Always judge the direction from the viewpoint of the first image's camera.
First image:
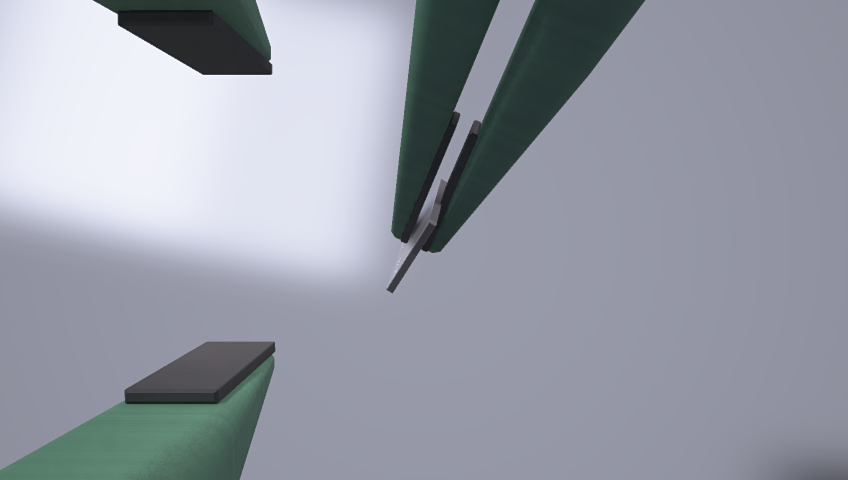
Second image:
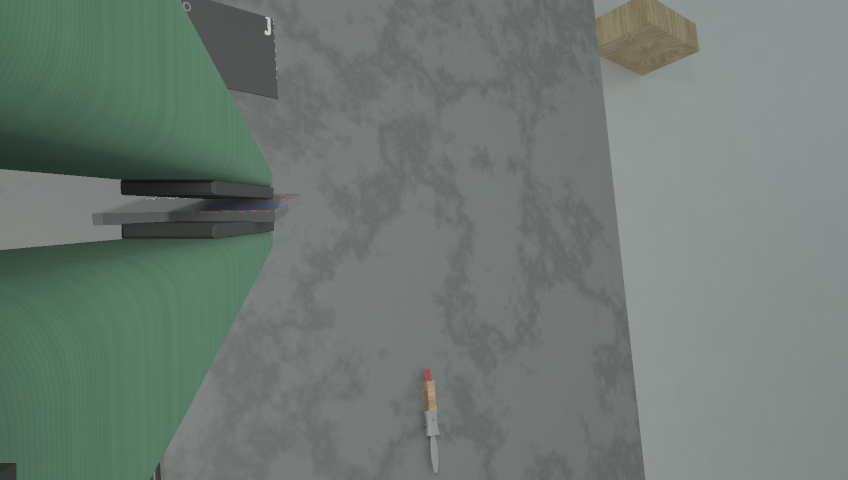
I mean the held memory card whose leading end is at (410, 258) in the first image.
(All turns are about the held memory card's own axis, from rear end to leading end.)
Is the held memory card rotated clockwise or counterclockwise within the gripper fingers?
Clockwise

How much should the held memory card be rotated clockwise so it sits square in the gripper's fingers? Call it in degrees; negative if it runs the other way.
-8
